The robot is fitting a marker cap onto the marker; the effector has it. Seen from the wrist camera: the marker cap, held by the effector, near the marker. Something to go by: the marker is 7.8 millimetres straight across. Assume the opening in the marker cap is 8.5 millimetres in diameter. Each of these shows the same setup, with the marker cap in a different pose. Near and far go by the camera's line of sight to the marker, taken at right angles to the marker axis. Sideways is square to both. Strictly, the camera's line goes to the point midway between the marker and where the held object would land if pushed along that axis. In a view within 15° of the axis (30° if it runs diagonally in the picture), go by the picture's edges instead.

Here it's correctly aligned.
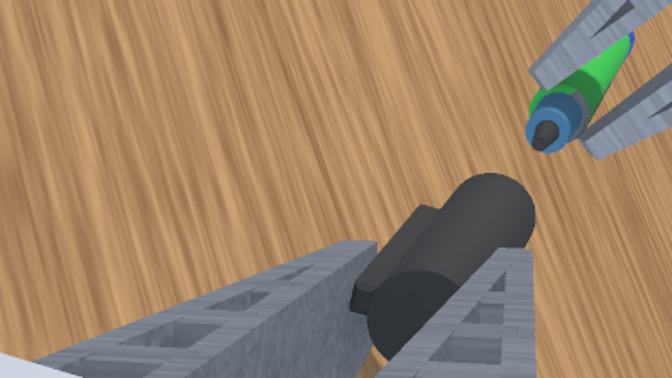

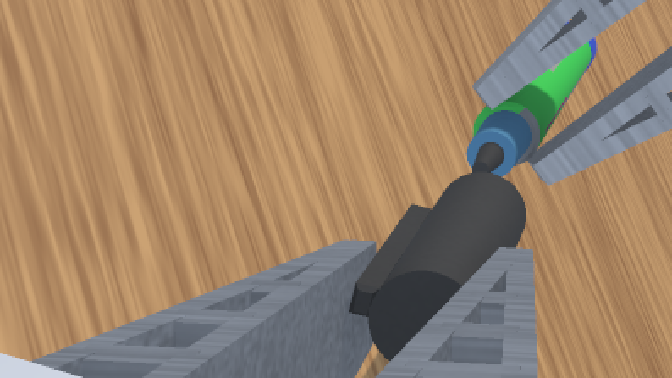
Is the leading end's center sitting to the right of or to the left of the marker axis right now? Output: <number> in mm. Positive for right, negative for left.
3.0
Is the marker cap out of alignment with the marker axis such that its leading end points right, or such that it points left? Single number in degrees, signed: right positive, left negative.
-2

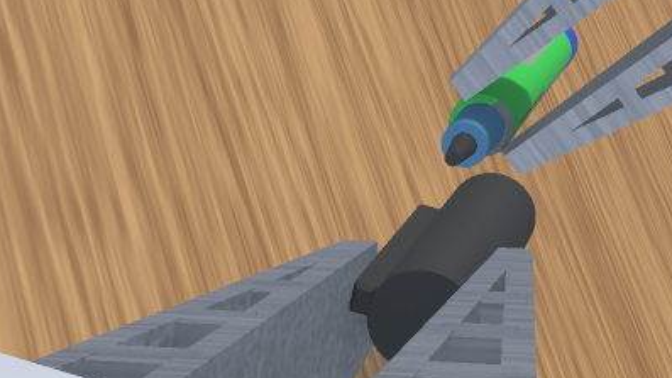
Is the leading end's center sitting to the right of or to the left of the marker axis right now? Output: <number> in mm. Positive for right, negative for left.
10.4
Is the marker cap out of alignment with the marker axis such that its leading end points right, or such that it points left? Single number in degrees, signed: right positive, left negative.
0

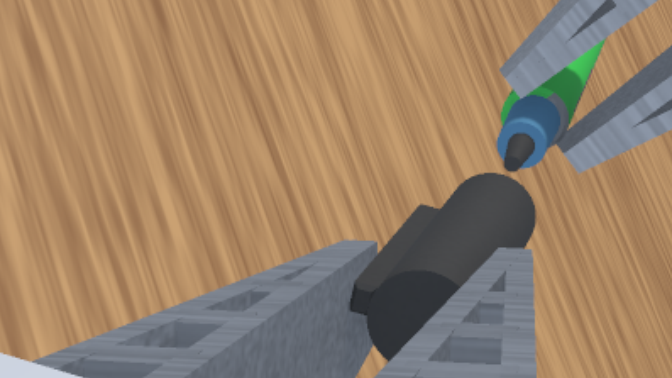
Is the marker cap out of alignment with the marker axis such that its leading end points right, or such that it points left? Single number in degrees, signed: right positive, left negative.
3

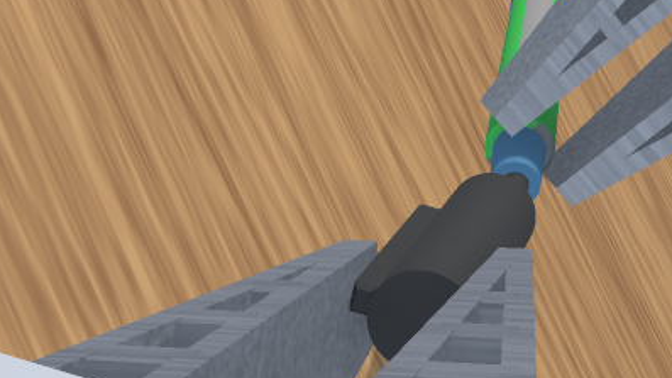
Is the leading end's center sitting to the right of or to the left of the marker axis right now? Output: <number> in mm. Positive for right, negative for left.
-2.3
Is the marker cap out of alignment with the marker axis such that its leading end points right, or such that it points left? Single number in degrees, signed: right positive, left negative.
9
